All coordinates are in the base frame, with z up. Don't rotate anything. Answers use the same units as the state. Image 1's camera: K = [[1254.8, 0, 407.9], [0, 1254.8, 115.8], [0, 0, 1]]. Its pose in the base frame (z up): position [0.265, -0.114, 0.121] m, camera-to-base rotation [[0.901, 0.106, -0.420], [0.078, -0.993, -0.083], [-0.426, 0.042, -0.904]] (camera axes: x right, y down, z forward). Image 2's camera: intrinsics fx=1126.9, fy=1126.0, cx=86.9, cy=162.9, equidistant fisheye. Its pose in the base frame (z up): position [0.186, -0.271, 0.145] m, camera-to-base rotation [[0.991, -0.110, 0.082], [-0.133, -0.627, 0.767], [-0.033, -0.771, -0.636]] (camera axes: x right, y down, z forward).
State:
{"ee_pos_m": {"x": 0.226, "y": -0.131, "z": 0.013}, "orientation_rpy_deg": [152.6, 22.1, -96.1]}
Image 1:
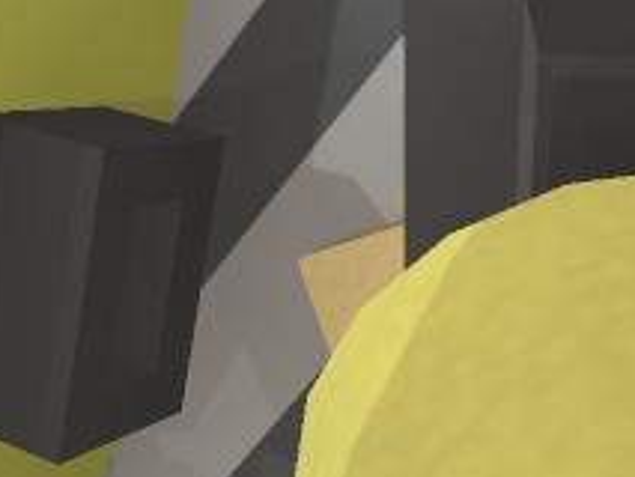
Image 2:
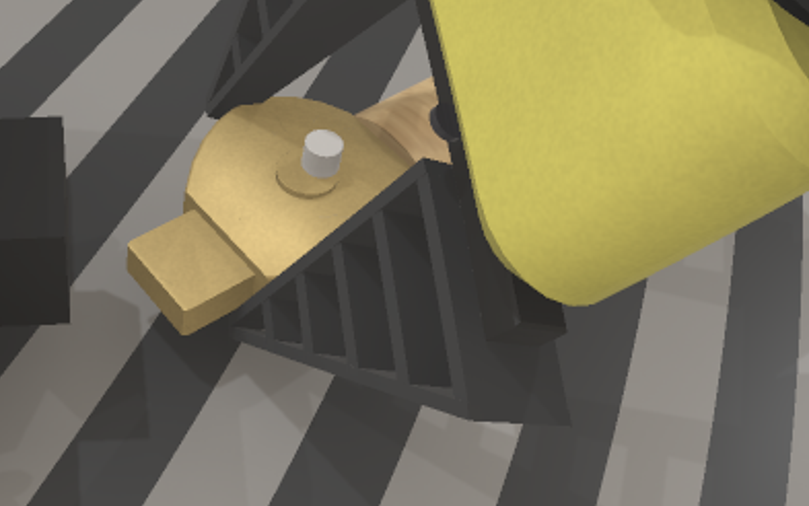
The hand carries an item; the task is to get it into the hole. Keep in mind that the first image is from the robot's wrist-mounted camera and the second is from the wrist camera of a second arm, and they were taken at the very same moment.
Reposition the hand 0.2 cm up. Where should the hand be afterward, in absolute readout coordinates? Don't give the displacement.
{"x": 0.226, "y": -0.131, "z": 0.015}
